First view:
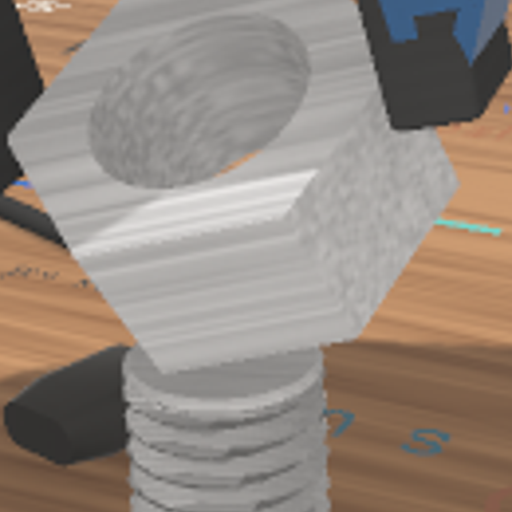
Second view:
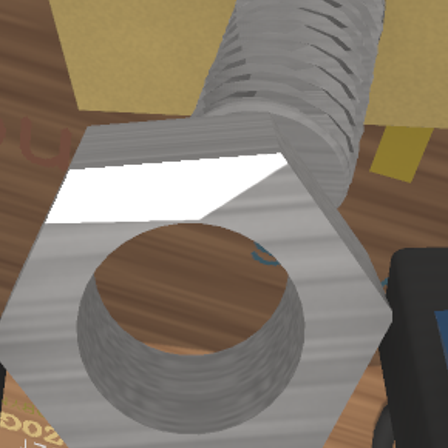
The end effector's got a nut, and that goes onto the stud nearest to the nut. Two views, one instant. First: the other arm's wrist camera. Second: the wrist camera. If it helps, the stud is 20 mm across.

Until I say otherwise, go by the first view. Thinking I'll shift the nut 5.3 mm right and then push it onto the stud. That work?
No. That move goes the wrong way. Swing the nut's tail end 21.4 degrees right and 23.8 degrees farther from the camera, pivoting on its leading end. Move the nut 5.3 mm left. Then push it straight on.
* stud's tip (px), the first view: [223, 355]
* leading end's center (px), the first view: [274, 223]
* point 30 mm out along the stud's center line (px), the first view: [208, 56]
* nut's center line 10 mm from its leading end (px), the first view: [231, 152]
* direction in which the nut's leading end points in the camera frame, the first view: [0.25, 0.56, 0.79]
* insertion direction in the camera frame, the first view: [-0.05, 0.89, 0.46]
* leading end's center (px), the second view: [191, 265]
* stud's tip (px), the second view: [263, 172]
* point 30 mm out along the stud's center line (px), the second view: [200, 391]
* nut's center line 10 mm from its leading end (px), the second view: [190, 301]
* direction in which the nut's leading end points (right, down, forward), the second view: [0.01, -0.23, 0.97]
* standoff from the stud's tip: 13.8 mm
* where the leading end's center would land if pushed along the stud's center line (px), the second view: [220, 176]
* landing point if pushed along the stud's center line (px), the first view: [278, 354]

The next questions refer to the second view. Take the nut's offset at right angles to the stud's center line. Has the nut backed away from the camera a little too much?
Yes

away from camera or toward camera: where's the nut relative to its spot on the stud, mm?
away from camera, 2.6 mm
